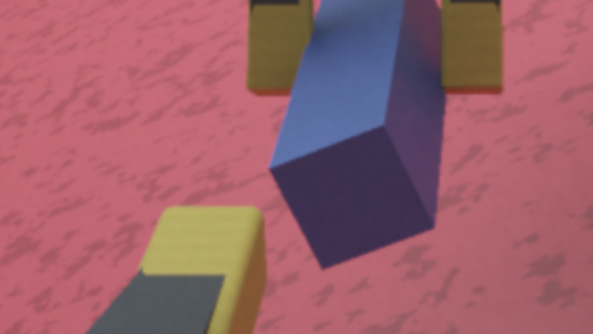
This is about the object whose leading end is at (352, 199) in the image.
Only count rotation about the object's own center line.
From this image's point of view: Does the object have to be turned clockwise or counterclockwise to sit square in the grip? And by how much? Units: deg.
22 degrees clockwise
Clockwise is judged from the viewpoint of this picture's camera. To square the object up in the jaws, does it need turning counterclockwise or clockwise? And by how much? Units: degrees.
22 degrees clockwise
